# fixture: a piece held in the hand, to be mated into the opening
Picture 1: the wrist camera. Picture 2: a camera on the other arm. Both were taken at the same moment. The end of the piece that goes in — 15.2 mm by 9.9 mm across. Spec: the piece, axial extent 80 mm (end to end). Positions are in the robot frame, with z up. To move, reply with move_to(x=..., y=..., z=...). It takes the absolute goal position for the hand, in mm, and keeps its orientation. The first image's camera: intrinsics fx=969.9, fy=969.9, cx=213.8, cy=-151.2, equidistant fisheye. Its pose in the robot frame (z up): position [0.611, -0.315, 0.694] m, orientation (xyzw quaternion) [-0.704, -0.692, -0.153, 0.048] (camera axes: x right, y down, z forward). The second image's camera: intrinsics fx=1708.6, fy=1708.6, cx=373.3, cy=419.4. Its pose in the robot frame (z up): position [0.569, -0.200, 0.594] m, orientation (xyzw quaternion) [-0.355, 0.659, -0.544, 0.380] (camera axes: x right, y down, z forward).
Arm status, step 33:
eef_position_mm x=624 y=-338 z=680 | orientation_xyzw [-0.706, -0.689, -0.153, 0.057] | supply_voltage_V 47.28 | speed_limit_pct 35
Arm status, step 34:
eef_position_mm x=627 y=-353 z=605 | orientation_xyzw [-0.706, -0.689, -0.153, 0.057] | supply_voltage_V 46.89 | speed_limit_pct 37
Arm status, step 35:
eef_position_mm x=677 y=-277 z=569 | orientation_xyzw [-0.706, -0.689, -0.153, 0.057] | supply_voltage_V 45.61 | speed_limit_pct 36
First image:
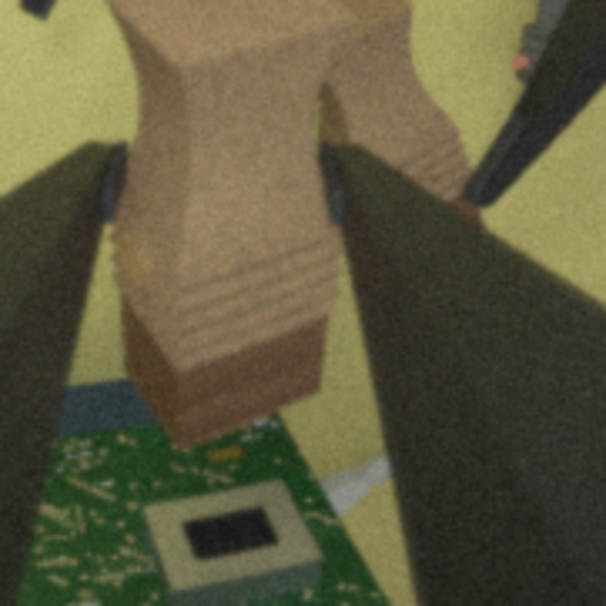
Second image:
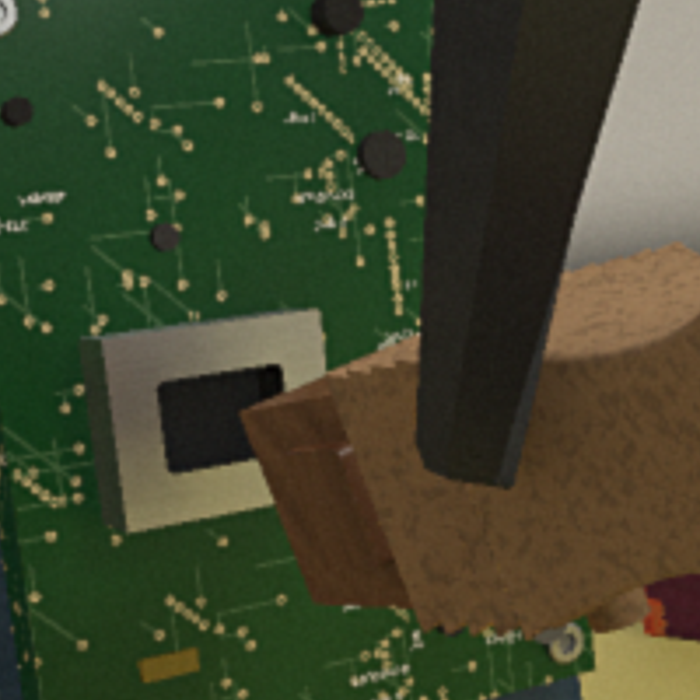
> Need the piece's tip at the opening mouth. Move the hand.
move_to(x=707, y=-276, z=572)

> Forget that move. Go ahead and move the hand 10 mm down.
move_to(x=677, y=-277, z=559)

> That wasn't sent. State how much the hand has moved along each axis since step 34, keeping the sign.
x=50 y=76 z=-36
